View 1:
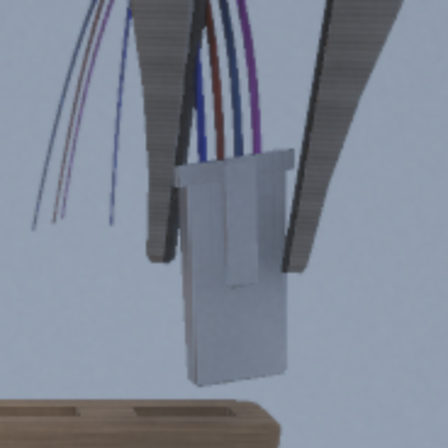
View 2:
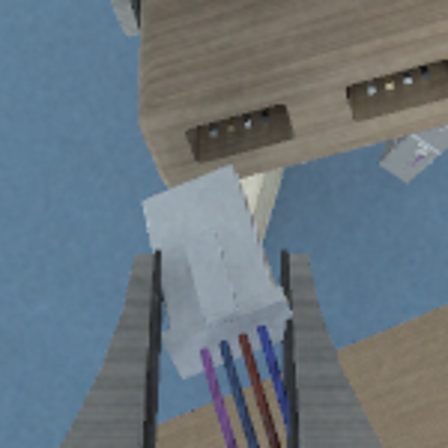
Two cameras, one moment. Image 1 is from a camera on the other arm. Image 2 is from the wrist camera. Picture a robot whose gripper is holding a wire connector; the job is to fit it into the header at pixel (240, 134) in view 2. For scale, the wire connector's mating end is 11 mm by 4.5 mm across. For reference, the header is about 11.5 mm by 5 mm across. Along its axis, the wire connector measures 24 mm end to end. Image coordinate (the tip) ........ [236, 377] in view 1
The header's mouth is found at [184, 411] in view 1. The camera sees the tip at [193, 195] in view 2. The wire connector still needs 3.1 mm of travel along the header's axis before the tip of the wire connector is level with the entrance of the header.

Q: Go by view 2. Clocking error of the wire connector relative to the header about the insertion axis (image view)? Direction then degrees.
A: CCW 3 deg
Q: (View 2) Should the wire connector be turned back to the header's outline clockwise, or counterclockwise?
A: clockwise
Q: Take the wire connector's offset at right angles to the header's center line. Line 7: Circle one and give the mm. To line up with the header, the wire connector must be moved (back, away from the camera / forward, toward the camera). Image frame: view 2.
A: Forward, toward the camera, 5.8 mm
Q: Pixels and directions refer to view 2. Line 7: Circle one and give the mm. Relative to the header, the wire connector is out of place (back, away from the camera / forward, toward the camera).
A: Back, away from the camera, 5.8 mm
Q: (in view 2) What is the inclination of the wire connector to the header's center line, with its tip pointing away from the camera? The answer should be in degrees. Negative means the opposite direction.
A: +2
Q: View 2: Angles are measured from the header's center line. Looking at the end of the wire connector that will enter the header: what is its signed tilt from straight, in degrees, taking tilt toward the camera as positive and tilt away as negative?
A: -2°
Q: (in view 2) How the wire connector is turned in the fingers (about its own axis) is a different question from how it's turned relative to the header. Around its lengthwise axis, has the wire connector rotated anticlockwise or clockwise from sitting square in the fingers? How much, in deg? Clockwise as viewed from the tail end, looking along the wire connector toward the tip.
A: Anticlockwise, 20°
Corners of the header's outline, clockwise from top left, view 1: [131, 406], [228, 406], [238, 416], [137, 416]
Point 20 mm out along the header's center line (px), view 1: [200, 228]
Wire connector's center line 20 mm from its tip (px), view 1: [231, 198]
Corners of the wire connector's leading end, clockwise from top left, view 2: [140, 199], [231, 162], [245, 191], [155, 228]
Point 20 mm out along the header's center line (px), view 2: [251, 253]
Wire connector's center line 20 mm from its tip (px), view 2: [225, 312]
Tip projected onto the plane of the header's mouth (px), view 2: [192, 179]
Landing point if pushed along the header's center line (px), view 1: [234, 402]
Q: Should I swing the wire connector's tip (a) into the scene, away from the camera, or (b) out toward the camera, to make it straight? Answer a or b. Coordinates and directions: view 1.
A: b
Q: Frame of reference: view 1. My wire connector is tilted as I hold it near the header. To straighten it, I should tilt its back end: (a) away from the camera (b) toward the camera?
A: a
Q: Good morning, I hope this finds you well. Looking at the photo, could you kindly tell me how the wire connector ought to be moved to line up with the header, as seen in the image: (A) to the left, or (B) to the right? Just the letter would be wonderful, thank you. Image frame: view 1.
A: A
